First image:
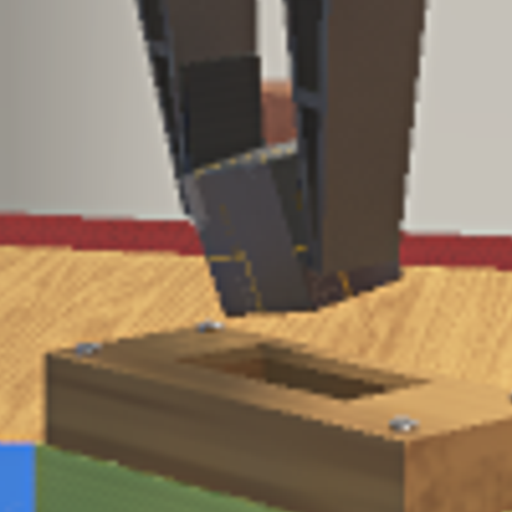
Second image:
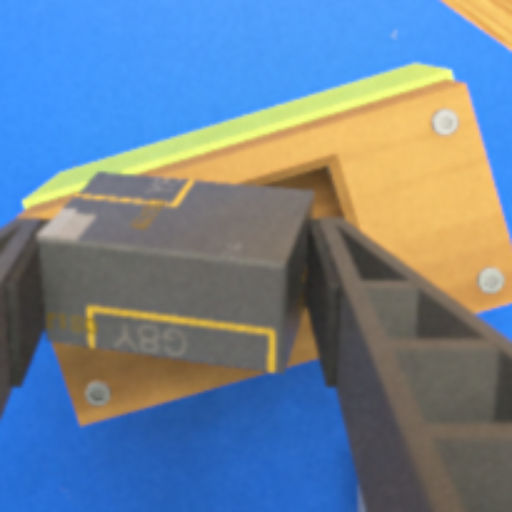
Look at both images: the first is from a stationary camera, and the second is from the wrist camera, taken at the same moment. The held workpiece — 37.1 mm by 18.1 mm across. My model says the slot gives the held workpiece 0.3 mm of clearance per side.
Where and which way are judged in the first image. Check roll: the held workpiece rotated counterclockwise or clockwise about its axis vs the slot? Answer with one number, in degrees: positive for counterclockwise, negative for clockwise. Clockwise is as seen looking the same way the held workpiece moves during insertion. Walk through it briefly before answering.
Across its leading end, its midline runs from (270,314) to (353,284)
Matched to the slot, that would run from (279,313) to (344,285)
So it's rolled about 19° clockwise
Answer: -19

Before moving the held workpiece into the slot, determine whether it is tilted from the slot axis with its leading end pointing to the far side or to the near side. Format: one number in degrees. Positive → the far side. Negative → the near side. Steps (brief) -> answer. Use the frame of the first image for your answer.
If it were straight, the held workpiece would be seen about 79° from end-on
It's seen about 84° from end-on
Its rear end leans 84 - 79 = 5° to the far side, so its leading end points to the near side
Answer: -5

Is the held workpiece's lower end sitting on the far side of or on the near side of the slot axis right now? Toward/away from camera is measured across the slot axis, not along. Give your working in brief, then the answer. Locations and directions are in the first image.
The first image: leading end at (312,299), slot at (302,371)
The second image: leading end at (205,228), slot at (244,245)
Let g be the gap along the axis, d the offset away from the first image's camera, and s the offset to the right in the first image
s ≈ 1.5 mm
In the first image it looks 12.4 mm out along the axis: 0.98 g + 0.21 d = 12.4
In the second image it looks -6.8 mm across the axis (right is positive): -0.88 d + 0.48 s = -6.8
Solving: g = 10.8 mm, d = 8.5 mm
Answer: far side

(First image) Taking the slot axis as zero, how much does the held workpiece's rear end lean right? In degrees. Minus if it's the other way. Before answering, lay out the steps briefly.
Leading end at (312,299)
20 mm back along its center line: (277,187)
If it were straight, that would be at (314,183)
The difference has a component of 36.6 px left
At about 5.81 px/mm, that's 36.6 / 5.81 = 6.3 mm
Its rear end leans asin(6.3 / 20) = 18° that way, so its leading end points right
Answer: -18

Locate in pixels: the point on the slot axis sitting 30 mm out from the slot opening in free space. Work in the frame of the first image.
(305,196)

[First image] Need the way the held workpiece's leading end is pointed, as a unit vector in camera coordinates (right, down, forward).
[0.29, 0.92, 0.27]

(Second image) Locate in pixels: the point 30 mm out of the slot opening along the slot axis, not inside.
(244,290)

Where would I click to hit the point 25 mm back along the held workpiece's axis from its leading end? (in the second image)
(160,302)

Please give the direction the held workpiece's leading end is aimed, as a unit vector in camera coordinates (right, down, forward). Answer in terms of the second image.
[0.25, -0.35, 0.90]

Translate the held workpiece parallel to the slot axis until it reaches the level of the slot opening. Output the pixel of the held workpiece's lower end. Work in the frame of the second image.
(207,215)

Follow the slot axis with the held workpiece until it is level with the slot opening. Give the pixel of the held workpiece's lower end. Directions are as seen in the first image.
(311,360)

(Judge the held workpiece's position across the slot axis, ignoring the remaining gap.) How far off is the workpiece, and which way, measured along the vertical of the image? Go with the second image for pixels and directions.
5.4 mm toward the top

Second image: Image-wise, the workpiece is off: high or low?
High

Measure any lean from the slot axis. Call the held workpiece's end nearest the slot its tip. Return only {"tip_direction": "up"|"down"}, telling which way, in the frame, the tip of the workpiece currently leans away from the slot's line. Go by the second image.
{"tip_direction": "up"}

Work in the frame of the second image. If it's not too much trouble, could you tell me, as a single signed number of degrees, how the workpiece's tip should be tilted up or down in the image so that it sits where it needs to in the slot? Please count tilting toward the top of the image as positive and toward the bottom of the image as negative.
-14°
